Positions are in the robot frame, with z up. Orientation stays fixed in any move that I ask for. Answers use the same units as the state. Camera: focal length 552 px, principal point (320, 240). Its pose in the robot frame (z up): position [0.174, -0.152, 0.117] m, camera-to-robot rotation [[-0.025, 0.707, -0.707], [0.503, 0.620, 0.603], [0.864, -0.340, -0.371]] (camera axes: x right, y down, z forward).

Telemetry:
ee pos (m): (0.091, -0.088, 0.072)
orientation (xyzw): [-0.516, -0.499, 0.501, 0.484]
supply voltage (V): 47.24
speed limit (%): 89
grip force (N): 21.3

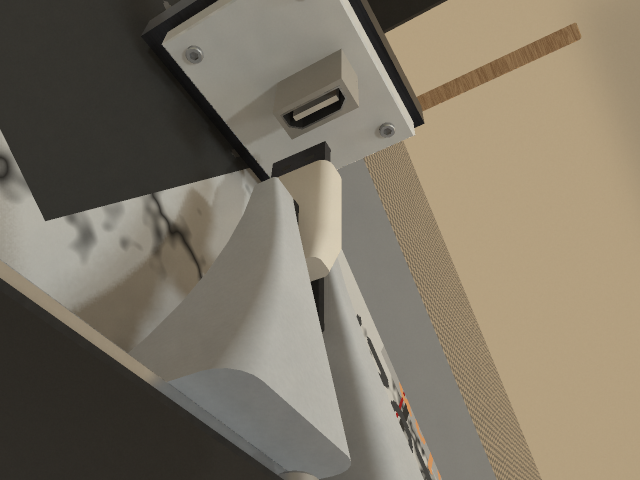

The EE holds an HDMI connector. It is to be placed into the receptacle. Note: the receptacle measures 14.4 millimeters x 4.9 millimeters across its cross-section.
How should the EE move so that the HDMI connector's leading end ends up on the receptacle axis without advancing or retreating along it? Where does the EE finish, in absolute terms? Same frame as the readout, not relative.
(0.091, -0.097, 0.080)
